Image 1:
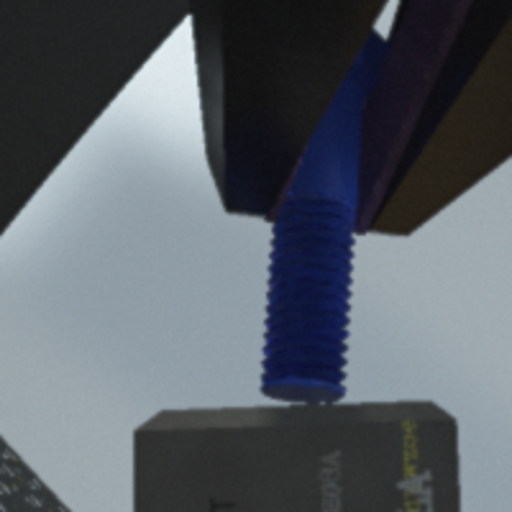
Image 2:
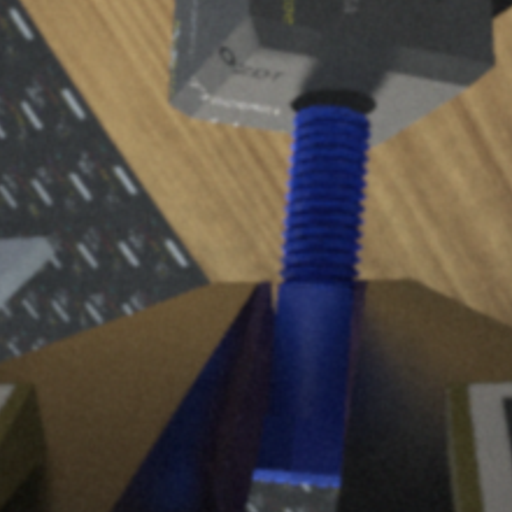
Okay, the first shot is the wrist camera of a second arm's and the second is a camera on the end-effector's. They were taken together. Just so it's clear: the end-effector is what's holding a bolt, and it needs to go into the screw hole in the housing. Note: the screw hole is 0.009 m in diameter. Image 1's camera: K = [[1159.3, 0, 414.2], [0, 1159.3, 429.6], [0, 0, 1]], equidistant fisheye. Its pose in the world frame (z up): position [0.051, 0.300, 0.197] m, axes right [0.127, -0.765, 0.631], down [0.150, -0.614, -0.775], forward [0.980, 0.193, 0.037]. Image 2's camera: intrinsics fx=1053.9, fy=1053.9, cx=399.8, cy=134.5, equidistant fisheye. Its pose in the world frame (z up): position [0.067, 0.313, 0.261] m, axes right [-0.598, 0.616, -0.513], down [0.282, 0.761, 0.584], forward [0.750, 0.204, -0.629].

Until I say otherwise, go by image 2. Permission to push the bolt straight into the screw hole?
Not yet. Swing the bolt's rear end 5° to the right, pivoting on its tip. Shift the bolt 2.3 mm away from the viewer. Then push it straight in.
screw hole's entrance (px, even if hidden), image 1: (293, 425)
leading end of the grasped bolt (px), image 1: (302, 394)
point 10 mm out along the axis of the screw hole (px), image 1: (291, 318)
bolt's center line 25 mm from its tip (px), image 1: (320, 139)
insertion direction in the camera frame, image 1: [0.04, 0.99, -0.16]
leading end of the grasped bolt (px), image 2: (333, 119)
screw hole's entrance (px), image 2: (333, 105)
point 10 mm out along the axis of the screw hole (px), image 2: (333, 199)
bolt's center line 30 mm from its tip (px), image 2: (307, 421)
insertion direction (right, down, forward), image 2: [-0.02, -0.94, 0.33]
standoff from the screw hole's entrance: 2.4 mm
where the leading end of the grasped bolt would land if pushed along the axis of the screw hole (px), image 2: (333, 97)
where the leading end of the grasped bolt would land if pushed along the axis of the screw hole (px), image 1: (303, 421)
